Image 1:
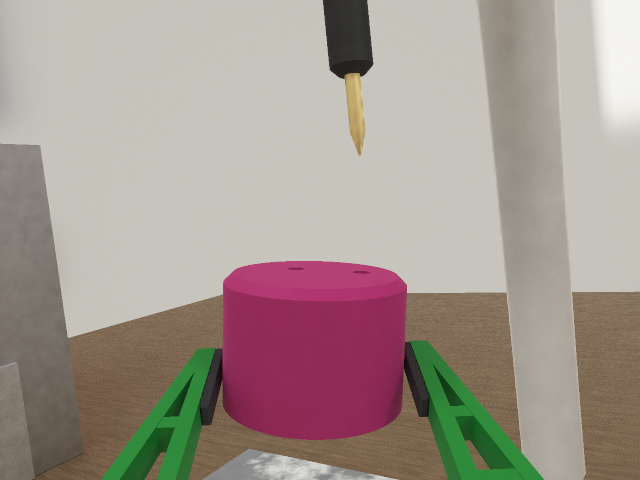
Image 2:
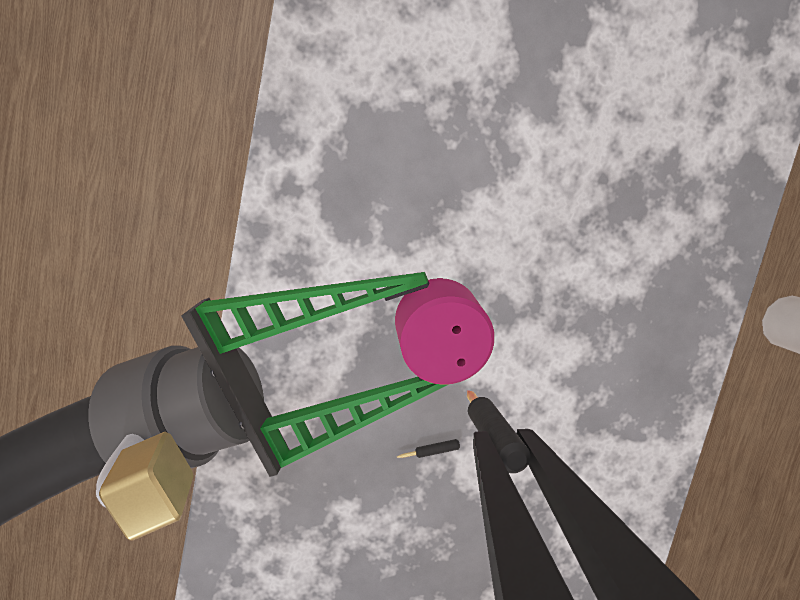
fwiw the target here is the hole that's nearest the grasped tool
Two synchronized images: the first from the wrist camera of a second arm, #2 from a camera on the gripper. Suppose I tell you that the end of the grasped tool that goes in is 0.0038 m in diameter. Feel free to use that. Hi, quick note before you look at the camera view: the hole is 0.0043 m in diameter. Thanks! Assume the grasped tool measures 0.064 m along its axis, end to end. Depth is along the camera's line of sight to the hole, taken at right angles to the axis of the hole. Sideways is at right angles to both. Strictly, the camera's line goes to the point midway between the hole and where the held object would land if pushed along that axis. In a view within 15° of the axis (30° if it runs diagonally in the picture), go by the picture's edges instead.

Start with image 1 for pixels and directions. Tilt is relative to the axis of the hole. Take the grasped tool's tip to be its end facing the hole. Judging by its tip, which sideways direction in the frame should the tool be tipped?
Left
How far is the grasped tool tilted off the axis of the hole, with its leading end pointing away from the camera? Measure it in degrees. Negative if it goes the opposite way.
-3
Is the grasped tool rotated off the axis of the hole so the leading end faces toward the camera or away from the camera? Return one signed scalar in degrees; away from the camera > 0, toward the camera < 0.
-3
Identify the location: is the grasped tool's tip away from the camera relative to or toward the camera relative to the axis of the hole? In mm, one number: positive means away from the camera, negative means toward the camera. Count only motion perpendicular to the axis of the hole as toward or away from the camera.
-3
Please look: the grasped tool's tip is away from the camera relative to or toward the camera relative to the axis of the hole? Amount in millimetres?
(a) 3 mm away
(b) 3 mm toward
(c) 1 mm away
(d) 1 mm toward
b
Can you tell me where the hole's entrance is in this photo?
(361, 272)
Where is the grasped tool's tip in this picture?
(359, 155)
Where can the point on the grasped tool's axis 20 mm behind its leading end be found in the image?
(351, 72)
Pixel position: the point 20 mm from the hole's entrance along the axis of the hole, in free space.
(364, 192)
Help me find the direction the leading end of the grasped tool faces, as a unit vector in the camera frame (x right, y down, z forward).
[0.10, 0.99, 0.03]
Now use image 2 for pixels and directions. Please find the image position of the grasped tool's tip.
(467, 390)
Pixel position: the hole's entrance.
(461, 362)
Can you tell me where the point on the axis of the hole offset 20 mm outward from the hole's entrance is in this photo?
(470, 381)
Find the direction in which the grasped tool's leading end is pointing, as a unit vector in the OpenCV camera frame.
[-0.11, -0.18, 0.98]
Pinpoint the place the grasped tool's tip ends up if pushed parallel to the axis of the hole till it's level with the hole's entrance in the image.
(454, 361)
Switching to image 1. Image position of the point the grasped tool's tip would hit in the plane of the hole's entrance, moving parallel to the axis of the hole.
(356, 273)
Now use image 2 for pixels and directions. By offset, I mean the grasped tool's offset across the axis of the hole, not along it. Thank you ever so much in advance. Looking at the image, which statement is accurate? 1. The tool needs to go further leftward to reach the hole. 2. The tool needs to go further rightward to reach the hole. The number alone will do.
2
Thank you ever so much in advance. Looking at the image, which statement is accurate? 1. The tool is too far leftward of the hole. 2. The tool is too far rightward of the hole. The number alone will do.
1
